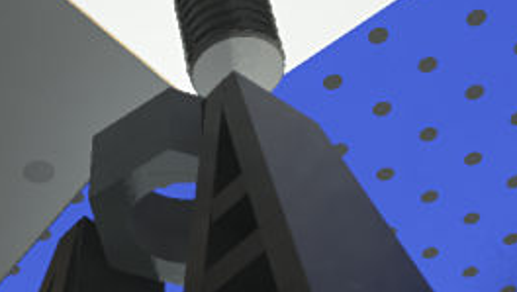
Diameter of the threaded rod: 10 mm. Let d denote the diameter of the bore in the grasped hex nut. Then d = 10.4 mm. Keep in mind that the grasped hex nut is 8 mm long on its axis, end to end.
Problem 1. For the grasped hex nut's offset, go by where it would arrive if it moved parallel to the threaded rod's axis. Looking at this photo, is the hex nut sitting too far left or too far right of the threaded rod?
It's sitting too far left.
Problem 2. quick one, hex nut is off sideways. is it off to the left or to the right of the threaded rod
to the left
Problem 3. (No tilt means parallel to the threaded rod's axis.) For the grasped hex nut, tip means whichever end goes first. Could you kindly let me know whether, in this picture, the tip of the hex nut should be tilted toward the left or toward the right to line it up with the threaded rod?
The tip should be tilted toward the left.
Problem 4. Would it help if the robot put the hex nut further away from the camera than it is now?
No
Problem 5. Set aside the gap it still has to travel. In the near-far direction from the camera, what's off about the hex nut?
It's too far from the camera.
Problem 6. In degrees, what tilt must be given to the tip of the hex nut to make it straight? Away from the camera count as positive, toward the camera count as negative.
-4.6°
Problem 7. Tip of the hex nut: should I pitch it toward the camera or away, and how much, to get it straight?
Toward, 4.6°
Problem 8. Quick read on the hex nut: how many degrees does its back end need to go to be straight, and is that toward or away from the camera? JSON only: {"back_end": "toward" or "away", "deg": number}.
{"back_end": "away", "deg": 4.6}
